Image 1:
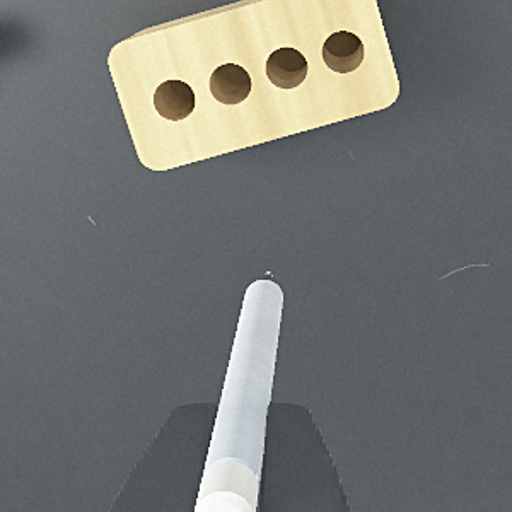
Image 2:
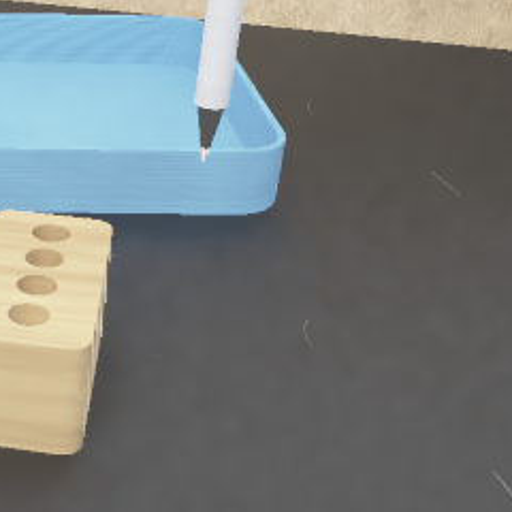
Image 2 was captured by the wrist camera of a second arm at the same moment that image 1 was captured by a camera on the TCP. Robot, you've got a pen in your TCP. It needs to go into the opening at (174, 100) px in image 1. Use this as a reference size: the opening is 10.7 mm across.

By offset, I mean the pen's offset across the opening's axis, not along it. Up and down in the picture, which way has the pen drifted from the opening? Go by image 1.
Down

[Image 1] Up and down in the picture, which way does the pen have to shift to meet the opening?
Up

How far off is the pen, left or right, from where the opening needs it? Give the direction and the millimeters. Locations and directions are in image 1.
25.9 mm right
